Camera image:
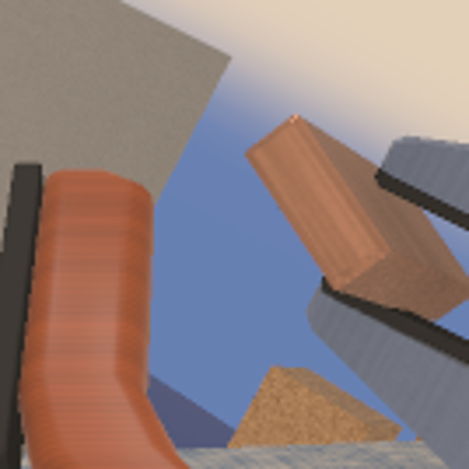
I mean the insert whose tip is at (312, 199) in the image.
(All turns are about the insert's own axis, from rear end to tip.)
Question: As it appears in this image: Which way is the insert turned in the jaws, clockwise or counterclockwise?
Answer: Clockwise

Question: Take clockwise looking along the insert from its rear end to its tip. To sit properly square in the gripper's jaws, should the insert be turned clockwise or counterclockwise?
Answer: Clockwise

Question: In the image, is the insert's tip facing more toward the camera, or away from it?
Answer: Toward

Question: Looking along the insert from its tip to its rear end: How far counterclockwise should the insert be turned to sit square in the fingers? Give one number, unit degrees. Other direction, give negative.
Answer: 26

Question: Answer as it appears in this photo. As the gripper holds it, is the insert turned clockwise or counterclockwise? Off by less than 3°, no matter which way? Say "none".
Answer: Clockwise
